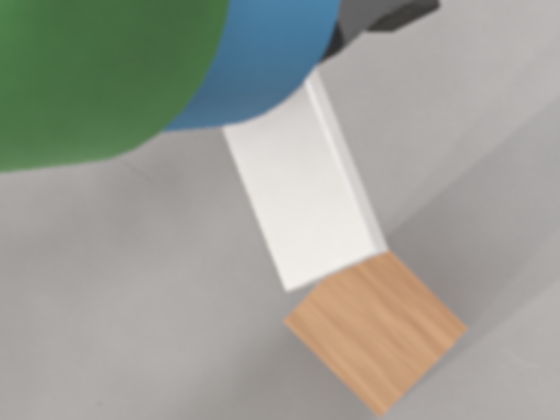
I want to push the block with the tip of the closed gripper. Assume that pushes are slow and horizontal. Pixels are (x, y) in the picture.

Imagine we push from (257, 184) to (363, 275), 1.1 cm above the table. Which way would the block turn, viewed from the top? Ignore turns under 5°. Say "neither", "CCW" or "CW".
CW
